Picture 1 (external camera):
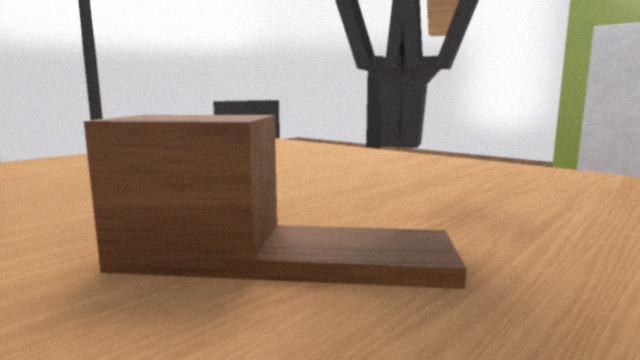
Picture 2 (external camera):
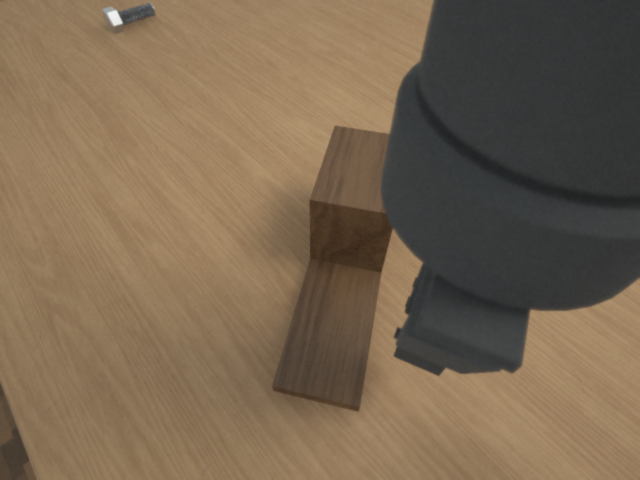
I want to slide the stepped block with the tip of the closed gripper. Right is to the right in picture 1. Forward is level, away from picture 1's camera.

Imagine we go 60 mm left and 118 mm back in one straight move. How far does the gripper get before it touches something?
All the way
